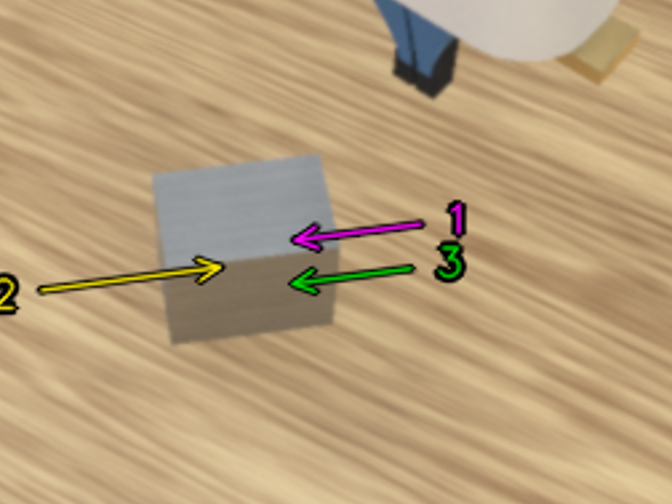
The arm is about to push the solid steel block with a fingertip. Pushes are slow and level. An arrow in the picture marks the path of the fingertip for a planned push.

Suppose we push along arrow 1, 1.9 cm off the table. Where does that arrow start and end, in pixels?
From [421, 224] to [296, 240]

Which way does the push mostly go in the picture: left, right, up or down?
left

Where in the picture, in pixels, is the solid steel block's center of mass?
[244, 250]

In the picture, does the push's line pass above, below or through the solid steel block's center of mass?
Through it

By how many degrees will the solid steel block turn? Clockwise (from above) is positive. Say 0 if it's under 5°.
0
